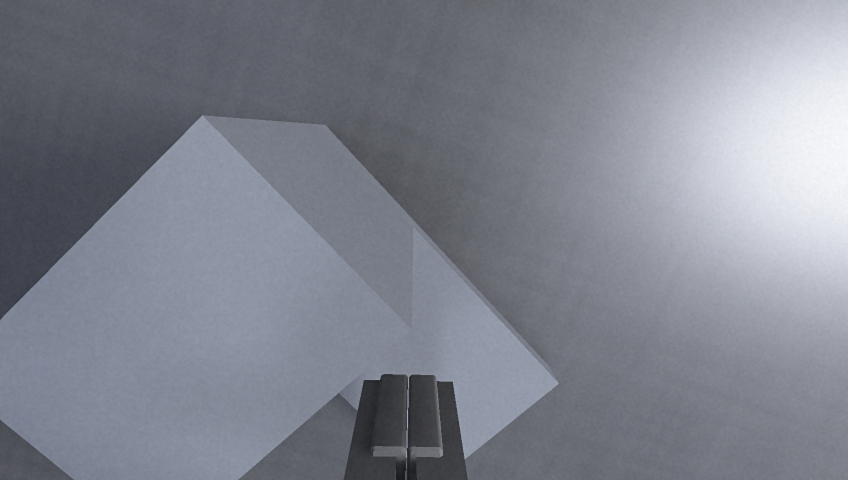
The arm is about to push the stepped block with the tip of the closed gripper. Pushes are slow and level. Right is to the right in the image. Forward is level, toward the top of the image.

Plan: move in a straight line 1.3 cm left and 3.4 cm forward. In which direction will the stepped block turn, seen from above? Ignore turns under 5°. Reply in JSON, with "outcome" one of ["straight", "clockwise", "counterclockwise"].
{"outcome": "counterclockwise"}

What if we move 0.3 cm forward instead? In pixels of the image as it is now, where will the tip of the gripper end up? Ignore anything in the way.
(407, 415)

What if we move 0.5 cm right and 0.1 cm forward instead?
(430, 420)

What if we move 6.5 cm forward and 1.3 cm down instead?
(406, 117)

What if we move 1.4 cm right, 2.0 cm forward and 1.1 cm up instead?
(479, 361)

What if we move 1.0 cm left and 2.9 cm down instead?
(370, 365)
